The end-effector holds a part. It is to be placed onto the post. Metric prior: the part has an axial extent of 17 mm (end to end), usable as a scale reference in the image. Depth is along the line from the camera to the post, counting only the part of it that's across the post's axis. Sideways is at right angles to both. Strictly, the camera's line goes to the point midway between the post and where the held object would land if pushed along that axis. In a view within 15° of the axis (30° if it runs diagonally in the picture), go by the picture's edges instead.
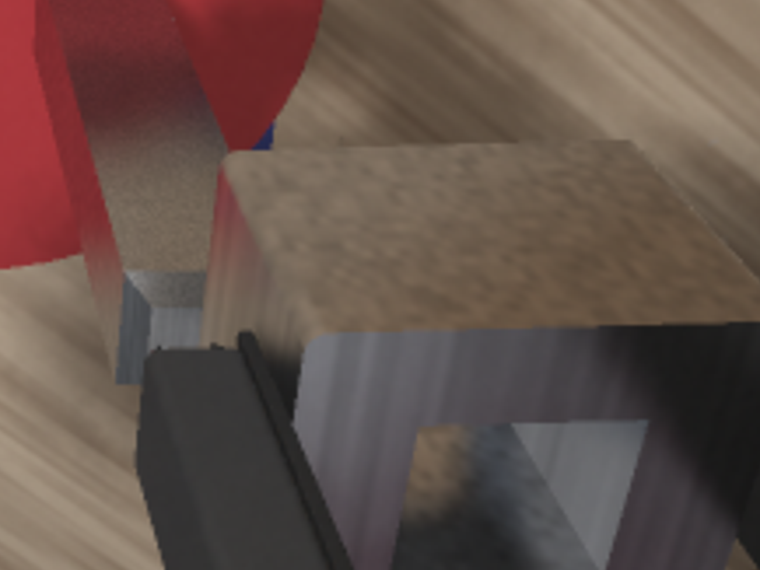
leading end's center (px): (399, 302)
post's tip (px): (201, 347)
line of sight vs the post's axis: 48.5 deg
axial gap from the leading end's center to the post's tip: 7 mm
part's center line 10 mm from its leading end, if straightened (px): (456, 414)
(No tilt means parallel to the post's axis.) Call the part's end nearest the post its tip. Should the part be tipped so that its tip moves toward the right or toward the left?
Its tip should move toward the right.
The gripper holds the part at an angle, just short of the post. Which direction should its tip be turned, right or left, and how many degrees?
Right, 2.0 degrees
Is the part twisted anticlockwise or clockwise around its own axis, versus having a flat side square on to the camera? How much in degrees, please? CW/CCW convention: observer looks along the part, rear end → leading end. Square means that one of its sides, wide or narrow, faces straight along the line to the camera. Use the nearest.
clockwise, 29.5 deg
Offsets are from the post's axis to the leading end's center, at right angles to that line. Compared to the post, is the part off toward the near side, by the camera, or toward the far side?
Toward the near side, 6 mm.
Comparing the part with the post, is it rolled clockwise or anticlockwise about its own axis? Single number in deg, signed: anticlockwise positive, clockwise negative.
-0.2
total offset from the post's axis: 17 mm
